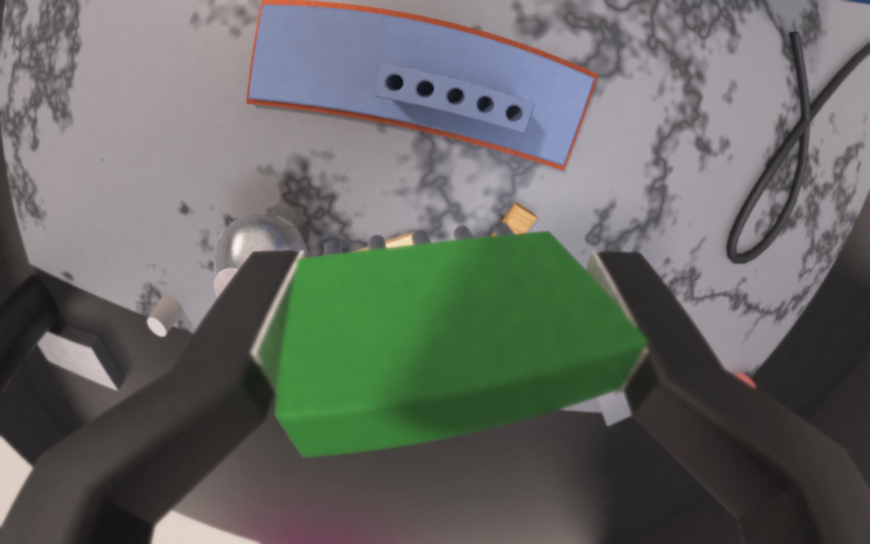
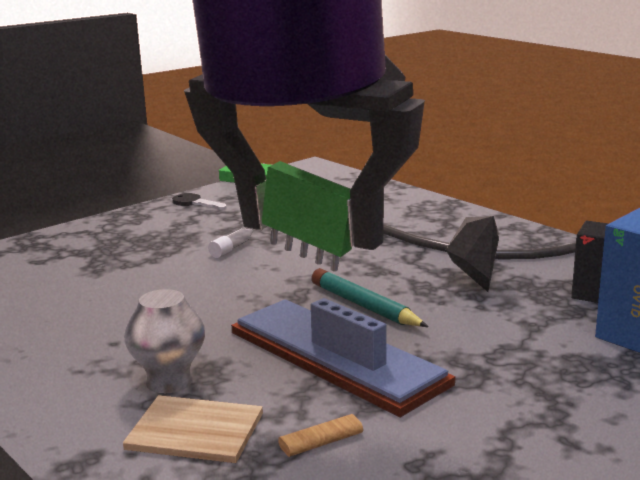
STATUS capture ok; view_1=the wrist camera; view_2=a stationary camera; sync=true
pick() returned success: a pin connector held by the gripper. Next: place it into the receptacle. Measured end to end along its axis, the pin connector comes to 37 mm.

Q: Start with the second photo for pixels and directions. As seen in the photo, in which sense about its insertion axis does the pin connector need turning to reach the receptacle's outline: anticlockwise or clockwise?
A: clockwise
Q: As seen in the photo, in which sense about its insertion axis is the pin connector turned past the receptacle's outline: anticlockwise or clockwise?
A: anticlockwise
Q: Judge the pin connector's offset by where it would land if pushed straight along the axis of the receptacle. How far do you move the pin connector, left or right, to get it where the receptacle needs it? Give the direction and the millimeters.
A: 19.4 mm right
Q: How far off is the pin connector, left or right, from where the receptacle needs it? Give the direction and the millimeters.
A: 19.4 mm left
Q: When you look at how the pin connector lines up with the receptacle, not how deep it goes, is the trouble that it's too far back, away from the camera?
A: No
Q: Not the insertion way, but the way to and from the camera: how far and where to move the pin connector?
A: 14.5 mm farther from the camera
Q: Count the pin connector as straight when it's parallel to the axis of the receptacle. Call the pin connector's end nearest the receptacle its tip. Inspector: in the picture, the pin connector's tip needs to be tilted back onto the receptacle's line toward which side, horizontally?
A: Right
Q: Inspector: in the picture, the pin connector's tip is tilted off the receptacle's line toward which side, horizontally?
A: Left
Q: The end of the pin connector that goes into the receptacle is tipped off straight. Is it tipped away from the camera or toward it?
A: away
